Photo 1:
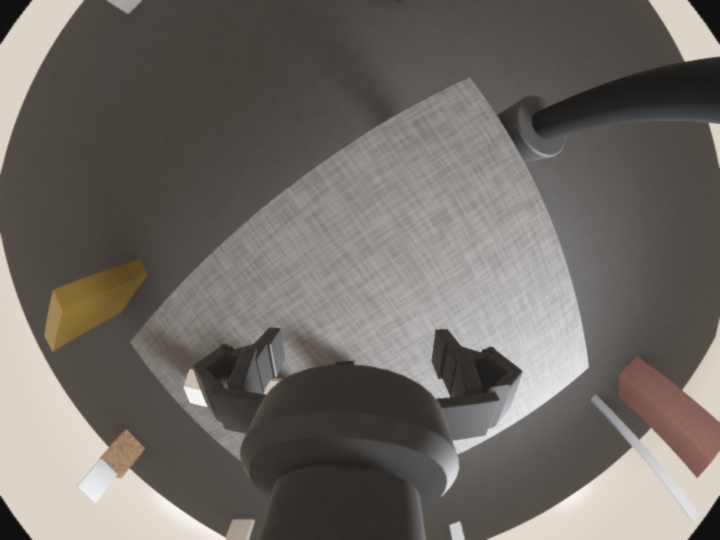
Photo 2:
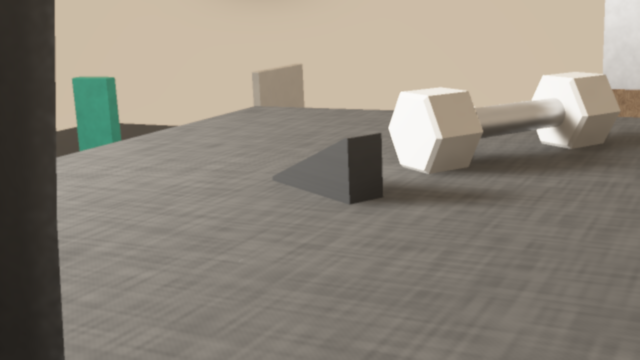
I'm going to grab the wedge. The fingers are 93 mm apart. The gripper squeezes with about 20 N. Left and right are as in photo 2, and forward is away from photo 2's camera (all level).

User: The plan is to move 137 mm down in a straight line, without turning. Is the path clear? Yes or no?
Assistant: Yes
